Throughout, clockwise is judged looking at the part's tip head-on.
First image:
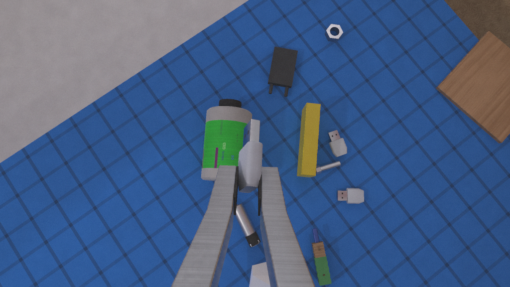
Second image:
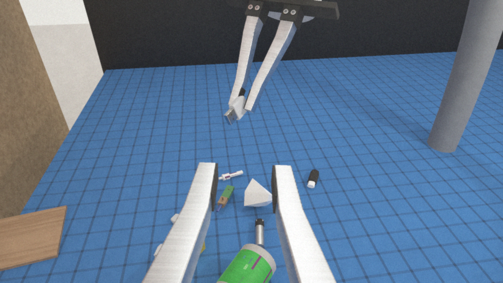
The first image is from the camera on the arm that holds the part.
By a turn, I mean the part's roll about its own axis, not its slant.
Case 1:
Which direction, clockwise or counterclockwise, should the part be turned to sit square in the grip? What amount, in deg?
Clockwise, 16 deg
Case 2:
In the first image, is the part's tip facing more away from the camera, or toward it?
Away
